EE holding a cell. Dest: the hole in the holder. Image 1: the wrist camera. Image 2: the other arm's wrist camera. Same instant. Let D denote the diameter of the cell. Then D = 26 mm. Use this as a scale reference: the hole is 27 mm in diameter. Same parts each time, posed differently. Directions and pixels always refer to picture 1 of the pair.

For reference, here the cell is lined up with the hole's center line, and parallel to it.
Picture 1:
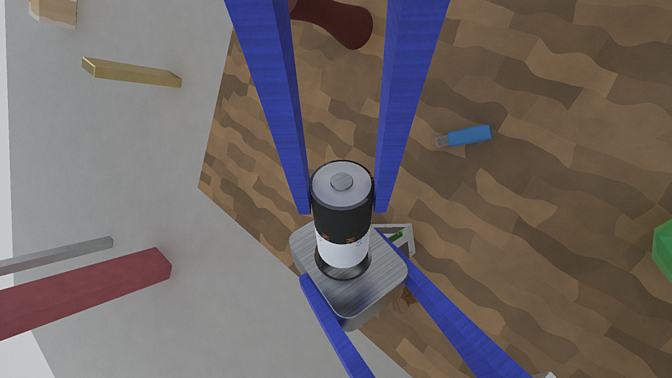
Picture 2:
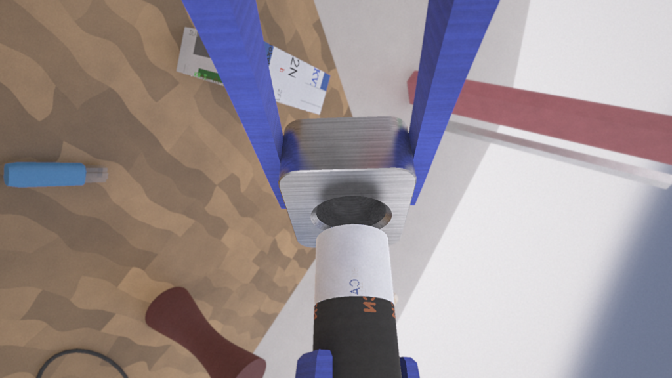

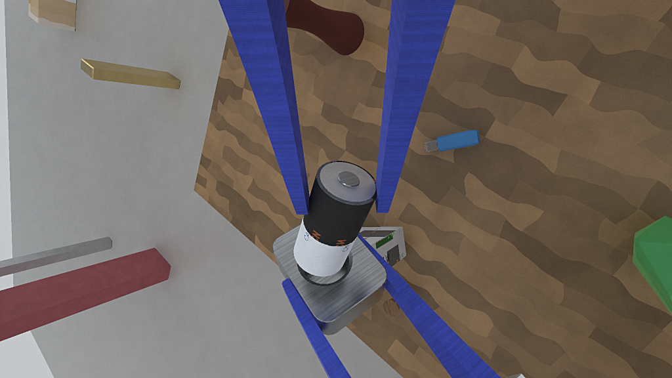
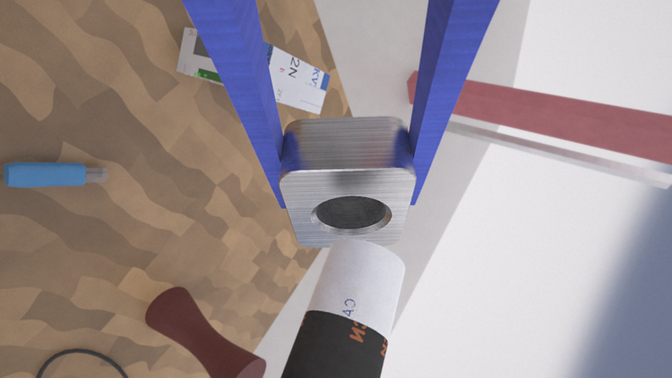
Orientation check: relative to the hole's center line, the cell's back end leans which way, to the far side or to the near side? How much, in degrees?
Far side, 7 degrees
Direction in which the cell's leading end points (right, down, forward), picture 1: [-0.27, 0.72, 0.64]
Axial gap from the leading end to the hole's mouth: 18.0 mm

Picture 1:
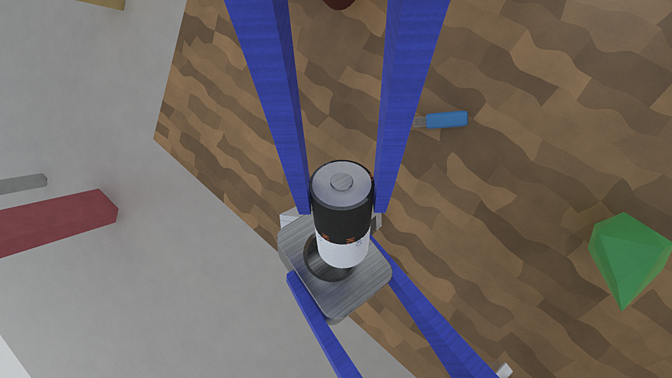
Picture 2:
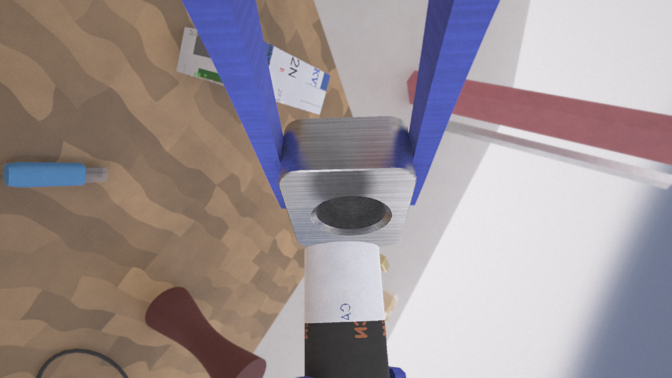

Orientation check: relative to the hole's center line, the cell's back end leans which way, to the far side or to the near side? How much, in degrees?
Far side, 6 degrees
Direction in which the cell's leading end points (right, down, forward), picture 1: [0.02, 0.63, 0.78]
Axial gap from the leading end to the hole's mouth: 13.6 mm

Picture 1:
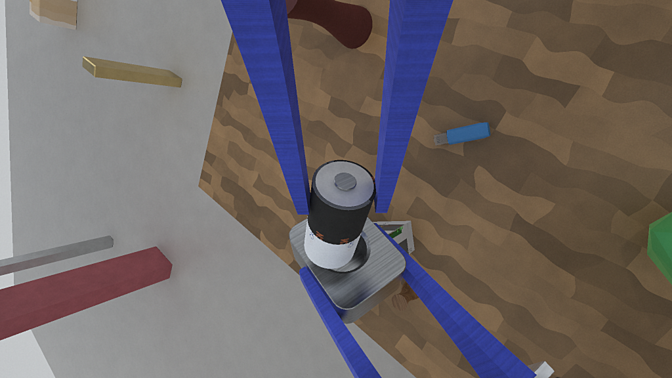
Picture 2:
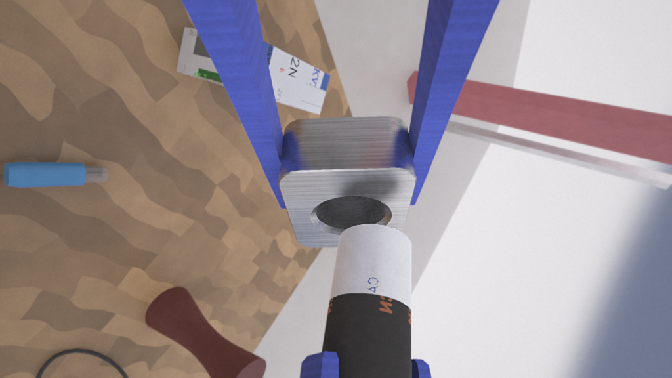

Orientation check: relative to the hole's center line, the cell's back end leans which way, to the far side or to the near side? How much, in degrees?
0 degrees
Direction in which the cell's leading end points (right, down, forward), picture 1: [-0.14, 0.63, 0.76]
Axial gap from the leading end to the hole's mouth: 10.7 mm

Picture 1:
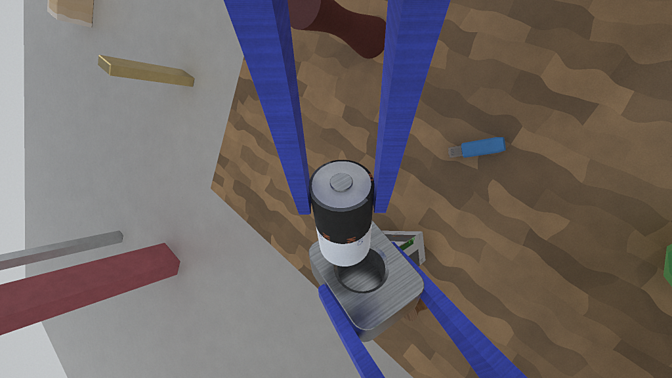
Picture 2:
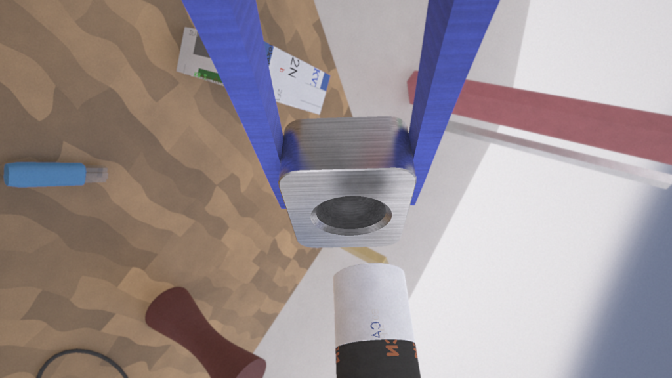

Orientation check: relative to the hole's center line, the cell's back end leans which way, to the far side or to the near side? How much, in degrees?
Near side, 2 degrees
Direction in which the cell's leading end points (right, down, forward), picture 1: [0.04, 0.60, 0.80]
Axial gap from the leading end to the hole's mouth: 20.0 mm

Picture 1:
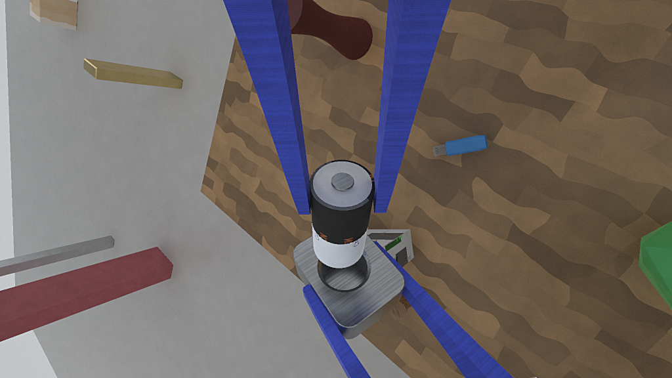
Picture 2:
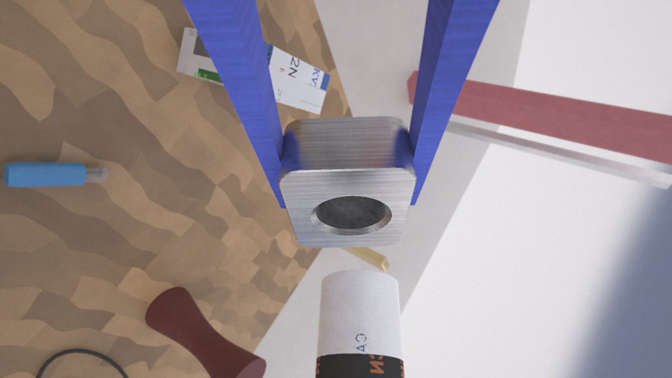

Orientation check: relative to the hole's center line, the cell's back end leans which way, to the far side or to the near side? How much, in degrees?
0 degrees
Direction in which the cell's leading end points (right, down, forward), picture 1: [-0.03, 0.63, 0.78]
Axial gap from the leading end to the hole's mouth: 24.7 mm
